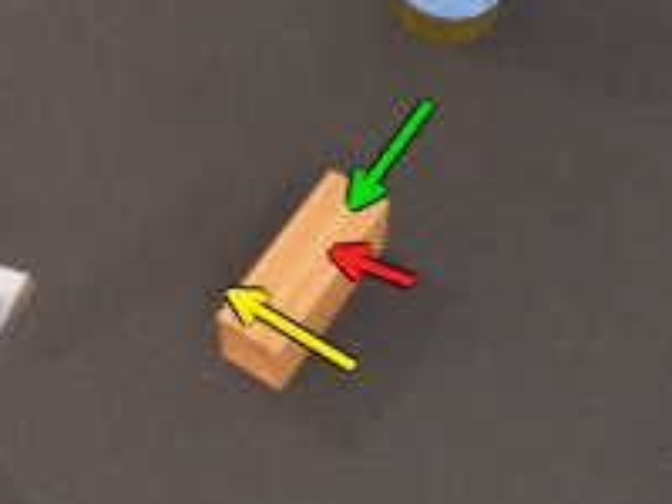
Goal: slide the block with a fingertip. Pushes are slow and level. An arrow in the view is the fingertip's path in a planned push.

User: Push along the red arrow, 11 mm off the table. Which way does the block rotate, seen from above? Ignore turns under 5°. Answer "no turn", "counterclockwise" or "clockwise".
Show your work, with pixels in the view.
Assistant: The push goes from (409, 281) to (336, 253).
In the view, it goes mostly left.
The center of mass is at (306, 279). Projected to the push's height, it's at (306, 284).
The push's line passes above the center of mass.
Pushing left, above the center of mass, turns it counterclockwise.
Answer: counterclockwise
